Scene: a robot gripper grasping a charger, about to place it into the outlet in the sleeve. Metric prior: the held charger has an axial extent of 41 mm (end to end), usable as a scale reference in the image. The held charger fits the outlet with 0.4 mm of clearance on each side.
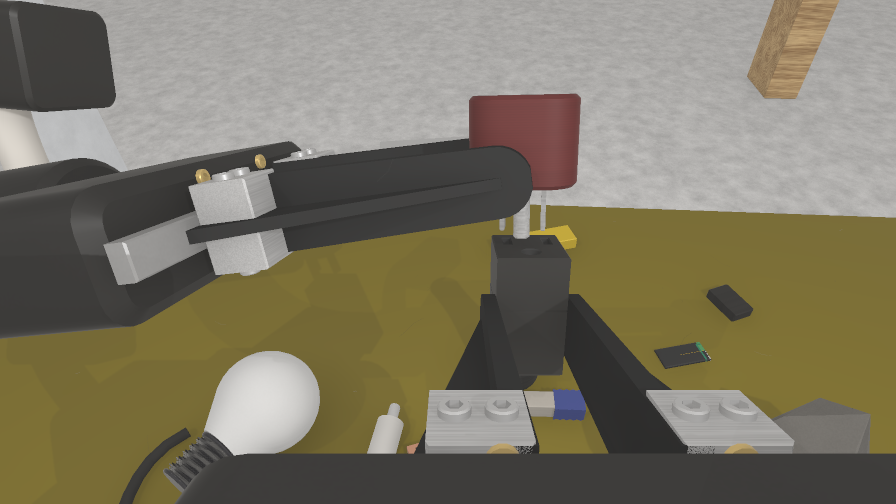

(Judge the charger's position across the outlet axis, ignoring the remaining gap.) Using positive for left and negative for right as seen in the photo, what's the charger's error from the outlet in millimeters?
+2.3 mm
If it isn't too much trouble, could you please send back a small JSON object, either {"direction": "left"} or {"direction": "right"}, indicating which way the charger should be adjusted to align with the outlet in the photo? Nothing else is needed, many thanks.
{"direction": "right"}
